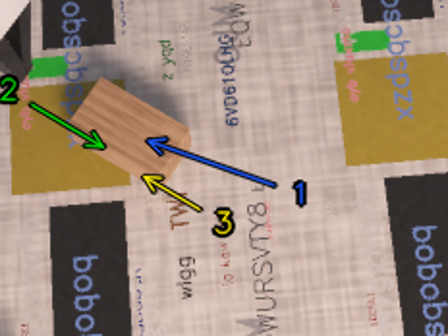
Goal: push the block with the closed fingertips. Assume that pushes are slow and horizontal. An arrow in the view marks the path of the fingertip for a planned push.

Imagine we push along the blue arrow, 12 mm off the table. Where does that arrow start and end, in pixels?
From (274, 185) to (149, 141)

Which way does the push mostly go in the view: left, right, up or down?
left

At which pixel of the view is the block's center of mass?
(130, 134)

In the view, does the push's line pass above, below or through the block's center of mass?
Through it

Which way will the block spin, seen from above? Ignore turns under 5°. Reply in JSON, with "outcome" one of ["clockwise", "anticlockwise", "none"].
{"outcome": "none"}
